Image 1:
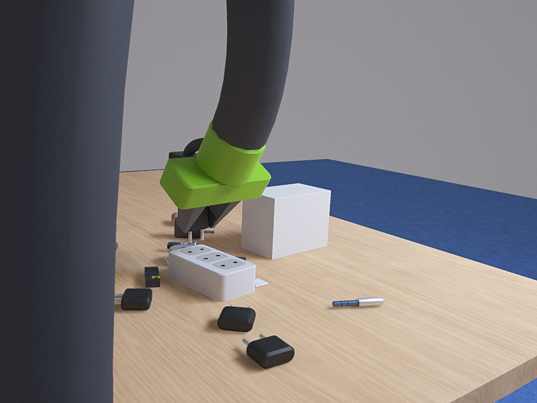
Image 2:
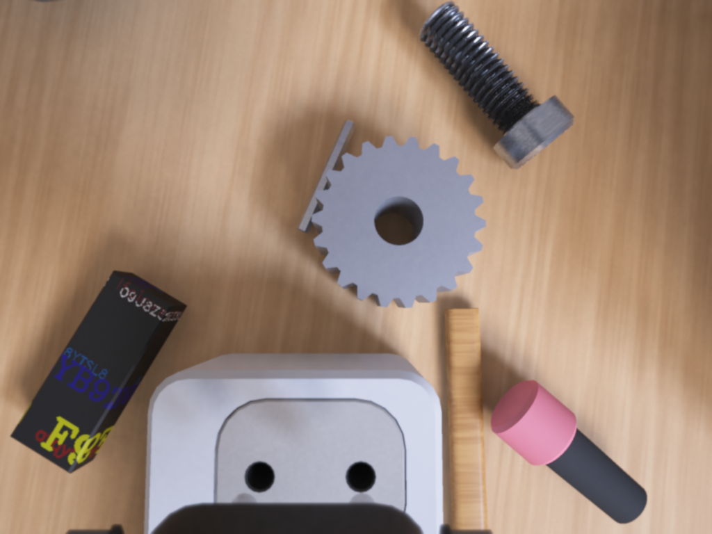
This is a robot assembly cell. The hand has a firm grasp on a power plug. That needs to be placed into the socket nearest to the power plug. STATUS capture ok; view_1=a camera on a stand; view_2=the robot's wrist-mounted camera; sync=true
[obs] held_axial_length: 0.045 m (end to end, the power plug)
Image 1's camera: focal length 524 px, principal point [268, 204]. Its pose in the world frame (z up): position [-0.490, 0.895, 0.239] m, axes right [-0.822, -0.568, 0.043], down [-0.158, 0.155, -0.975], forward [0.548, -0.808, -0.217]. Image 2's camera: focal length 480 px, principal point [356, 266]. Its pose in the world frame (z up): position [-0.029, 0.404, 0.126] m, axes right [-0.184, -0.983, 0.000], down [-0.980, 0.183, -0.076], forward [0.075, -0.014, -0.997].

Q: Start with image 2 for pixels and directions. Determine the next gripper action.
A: It's lined up and straight, so guide it straight in.
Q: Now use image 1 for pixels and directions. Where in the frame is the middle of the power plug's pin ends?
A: [196, 241]
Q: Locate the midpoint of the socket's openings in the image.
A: [195, 250]
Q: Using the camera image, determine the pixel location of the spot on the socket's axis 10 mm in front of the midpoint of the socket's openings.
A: [195, 243]
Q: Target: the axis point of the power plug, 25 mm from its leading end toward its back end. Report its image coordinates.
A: [196, 222]
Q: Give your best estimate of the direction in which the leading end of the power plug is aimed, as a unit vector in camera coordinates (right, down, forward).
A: [-0.04, 0.98, 0.22]
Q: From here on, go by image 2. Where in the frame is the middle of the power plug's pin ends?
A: [303, 505]
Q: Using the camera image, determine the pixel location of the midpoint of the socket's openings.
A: [310, 476]
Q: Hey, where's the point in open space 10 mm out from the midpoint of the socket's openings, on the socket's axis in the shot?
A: [304, 498]
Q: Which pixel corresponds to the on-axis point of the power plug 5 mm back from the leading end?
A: [300, 519]
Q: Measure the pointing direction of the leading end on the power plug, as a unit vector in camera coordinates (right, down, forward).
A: [0.00, 0.08, 1.00]
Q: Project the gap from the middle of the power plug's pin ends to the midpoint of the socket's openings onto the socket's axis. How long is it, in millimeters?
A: 12 mm
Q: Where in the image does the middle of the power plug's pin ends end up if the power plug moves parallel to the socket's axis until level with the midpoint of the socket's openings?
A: [310, 478]
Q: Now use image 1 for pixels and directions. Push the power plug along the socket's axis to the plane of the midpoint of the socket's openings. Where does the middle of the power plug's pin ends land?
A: [196, 250]
